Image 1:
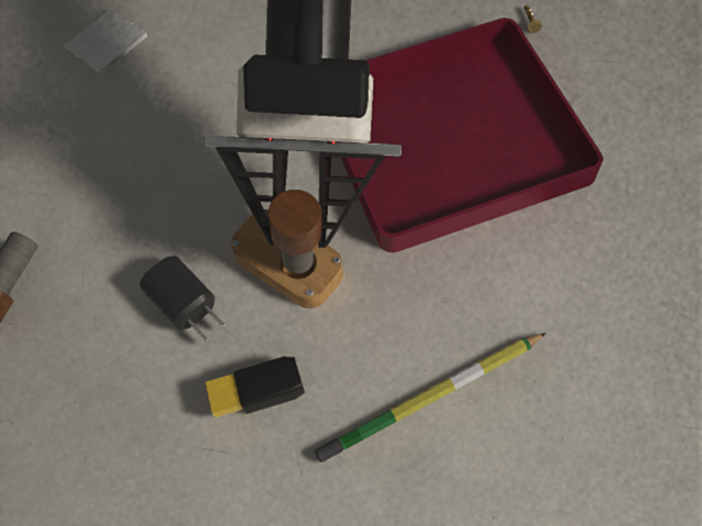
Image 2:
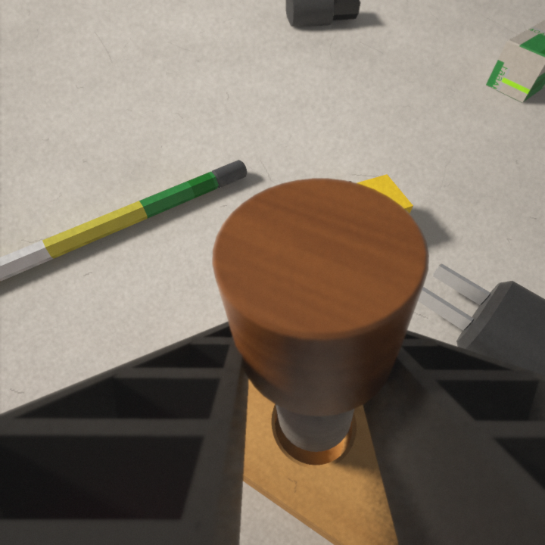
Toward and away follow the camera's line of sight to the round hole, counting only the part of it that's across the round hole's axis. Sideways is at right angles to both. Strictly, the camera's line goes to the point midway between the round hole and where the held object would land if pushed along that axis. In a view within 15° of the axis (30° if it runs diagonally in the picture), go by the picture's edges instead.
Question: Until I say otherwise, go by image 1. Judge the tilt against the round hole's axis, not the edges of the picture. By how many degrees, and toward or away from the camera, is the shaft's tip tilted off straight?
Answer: 5.9 degrees, away from the camera.
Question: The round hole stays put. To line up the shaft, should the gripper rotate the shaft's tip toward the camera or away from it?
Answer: Rotate the tip 5.9° toward the camera.
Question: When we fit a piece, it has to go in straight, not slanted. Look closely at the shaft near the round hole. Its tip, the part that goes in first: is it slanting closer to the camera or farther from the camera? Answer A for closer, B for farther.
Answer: B
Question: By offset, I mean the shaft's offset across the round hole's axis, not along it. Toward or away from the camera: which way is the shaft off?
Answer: Toward the camera
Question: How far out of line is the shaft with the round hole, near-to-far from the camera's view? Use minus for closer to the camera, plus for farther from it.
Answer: -0.8 mm
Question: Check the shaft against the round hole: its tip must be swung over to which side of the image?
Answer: Right
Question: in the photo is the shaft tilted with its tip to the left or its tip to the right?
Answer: left
